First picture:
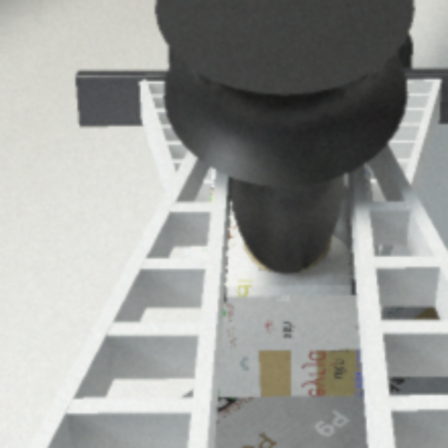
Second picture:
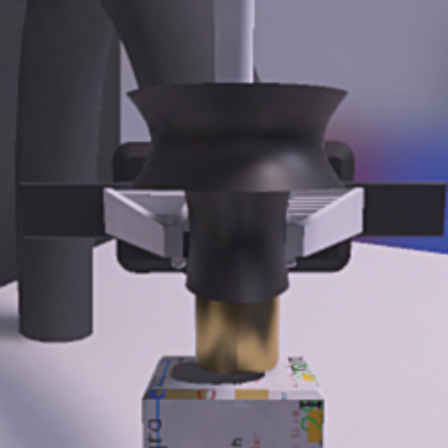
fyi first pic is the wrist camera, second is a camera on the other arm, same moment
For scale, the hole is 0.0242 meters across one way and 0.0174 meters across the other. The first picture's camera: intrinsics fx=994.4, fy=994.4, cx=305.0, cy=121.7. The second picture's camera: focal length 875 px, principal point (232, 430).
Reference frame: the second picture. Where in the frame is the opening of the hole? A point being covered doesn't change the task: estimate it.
(217, 371)
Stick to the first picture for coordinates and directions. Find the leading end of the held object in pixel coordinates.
(287, 230)
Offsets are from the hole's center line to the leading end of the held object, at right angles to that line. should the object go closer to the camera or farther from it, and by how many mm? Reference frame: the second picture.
closer to the camera, 4.5 mm
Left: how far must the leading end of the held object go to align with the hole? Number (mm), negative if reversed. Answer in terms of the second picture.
3.7
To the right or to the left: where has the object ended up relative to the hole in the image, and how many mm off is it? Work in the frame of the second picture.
To the right, 3.7 mm
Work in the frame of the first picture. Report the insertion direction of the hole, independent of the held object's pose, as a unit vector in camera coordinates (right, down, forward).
[0.00, 0.78, 0.62]
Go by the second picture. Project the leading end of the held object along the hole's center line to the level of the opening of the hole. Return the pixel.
(237, 366)
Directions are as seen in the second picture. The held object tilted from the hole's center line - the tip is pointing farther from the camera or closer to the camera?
farther
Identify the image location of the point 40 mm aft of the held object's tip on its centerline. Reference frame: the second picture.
(237, 138)
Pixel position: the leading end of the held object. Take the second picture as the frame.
(237, 361)
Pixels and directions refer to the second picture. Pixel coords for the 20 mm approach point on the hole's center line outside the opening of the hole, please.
(217, 261)
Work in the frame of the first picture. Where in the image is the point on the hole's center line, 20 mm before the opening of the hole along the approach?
(307, 130)
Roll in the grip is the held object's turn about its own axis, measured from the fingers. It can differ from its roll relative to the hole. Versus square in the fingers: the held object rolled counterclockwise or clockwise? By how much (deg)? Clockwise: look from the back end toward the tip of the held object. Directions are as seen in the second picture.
0.0 deg
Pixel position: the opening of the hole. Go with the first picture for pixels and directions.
(307, 216)
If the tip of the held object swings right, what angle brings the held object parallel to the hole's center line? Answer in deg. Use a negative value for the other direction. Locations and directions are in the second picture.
-0.2
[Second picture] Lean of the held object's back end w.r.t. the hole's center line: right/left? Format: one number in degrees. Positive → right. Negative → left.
-0.2
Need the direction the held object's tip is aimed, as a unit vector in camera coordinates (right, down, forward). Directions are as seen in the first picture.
[-0.01, 0.80, 0.59]
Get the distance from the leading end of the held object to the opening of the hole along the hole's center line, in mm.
1.0 mm
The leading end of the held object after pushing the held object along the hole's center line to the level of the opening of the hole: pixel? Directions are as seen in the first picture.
(287, 235)
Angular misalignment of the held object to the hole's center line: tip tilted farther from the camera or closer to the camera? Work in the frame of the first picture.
closer
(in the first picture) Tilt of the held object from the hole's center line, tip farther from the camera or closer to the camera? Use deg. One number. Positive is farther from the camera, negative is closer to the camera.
-2.0
